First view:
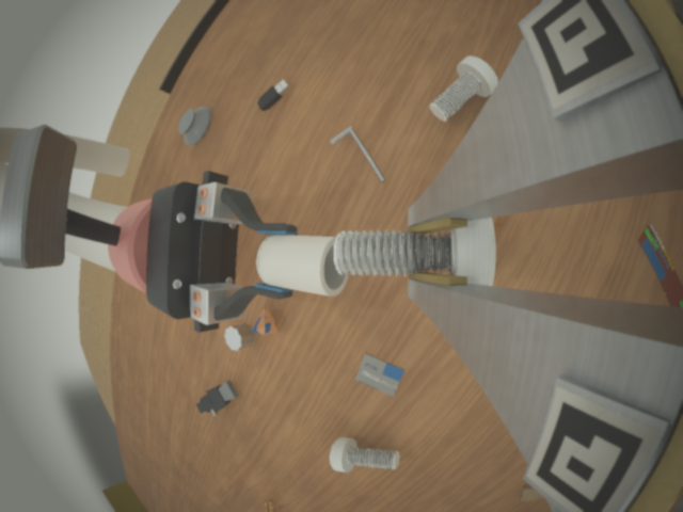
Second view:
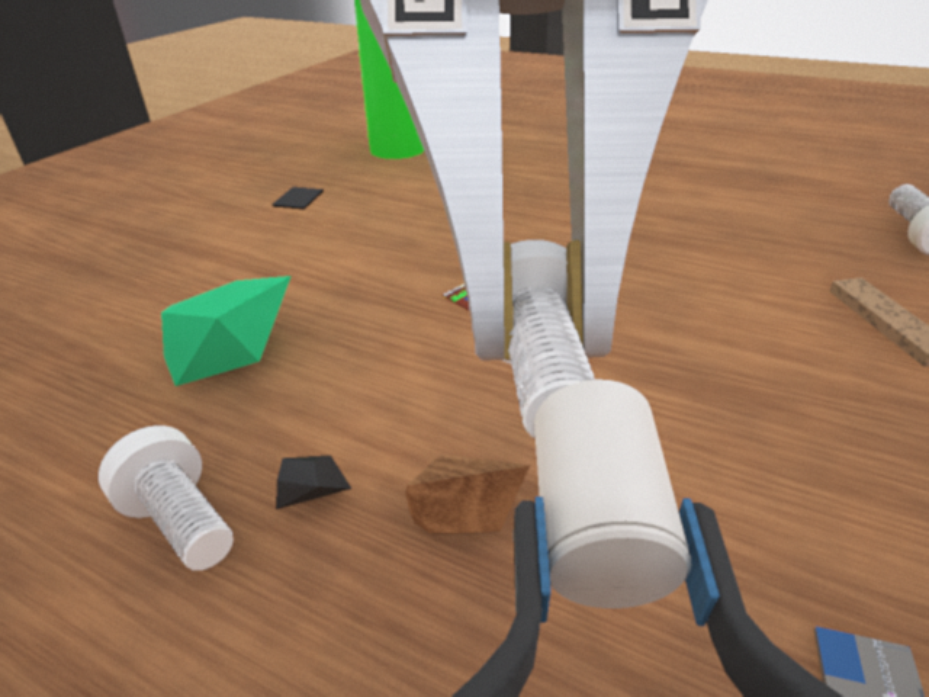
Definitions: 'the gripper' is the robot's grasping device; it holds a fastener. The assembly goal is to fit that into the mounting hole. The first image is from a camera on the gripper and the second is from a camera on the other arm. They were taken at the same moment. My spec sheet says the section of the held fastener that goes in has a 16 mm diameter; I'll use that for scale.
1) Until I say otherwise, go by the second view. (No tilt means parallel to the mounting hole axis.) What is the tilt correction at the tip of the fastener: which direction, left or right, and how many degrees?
Left, 5.8°
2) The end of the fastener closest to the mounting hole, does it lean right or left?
It leans right.
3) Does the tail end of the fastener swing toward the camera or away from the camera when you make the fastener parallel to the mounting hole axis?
Toward
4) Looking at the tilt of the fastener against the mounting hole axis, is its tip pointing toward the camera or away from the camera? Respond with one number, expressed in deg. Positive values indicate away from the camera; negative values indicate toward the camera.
-7.4
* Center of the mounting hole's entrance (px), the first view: [336, 266]
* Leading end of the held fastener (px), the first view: [341, 253]
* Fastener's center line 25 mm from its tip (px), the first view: [411, 252]
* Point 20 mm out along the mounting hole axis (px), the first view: [389, 272]
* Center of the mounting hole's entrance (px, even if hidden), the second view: [592, 421]
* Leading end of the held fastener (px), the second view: [563, 416]
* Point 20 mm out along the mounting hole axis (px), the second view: [580, 351]
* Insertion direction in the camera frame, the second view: [-0.03, 0.65, -0.76]
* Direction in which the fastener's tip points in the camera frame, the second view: [0.04, 0.53, -0.85]
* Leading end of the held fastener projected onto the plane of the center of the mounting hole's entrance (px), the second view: [564, 422]
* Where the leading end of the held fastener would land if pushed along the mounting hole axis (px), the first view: [337, 252]
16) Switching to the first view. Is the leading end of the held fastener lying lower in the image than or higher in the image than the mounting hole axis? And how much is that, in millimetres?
Higher, 5.1 mm
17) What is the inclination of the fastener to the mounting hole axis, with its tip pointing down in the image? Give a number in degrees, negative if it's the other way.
4.7
